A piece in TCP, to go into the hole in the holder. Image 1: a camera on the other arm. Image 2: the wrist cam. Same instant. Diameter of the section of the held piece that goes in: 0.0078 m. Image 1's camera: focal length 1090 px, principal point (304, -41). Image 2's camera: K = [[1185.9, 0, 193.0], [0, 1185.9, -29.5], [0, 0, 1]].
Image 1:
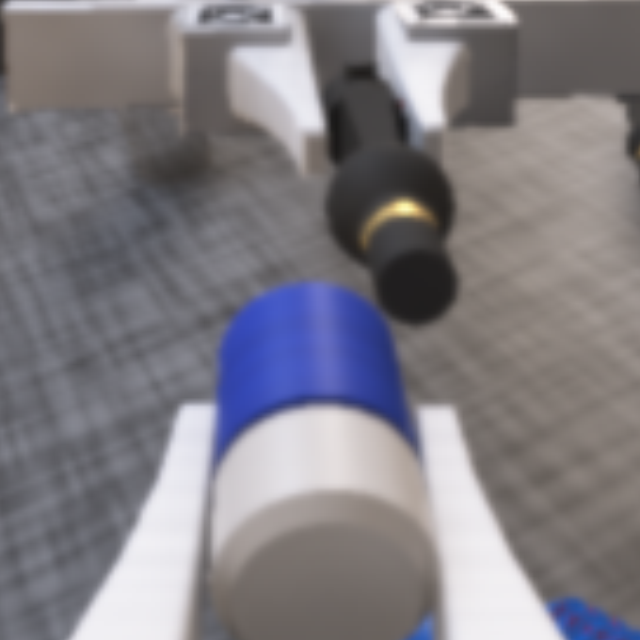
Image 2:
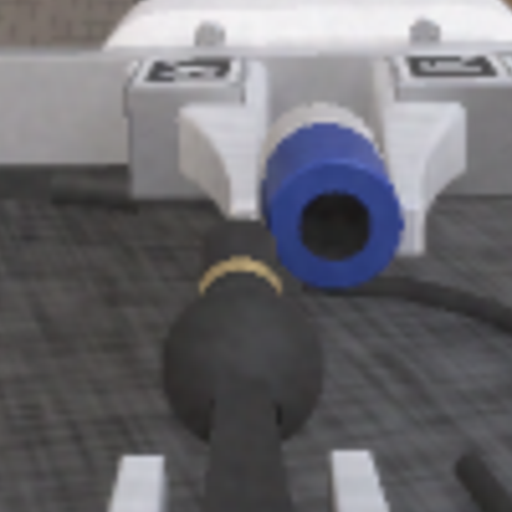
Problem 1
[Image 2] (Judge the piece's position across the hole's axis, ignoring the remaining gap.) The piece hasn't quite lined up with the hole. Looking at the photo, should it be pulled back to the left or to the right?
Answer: It should be pulled back to the right.

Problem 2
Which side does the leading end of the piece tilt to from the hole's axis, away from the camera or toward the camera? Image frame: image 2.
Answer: toward

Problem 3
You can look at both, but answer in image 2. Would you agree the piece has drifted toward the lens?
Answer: Yes

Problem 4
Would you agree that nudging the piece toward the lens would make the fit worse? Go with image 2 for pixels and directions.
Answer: Yes
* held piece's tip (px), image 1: (417, 288)
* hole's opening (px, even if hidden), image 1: (307, 356)
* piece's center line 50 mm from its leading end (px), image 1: (361, 122)
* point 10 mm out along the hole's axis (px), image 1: (301, 287)
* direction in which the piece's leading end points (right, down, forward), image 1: [0.05, 0.16, -0.99]
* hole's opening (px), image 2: (335, 226)
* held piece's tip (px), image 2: (238, 249)
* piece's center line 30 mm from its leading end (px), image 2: (245, 450)
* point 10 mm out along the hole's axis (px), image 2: (344, 263)
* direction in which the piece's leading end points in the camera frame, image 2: [0.02, -0.30, 0.95]
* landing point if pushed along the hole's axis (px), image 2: (237, 220)
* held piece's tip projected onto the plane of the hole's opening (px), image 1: (431, 342)
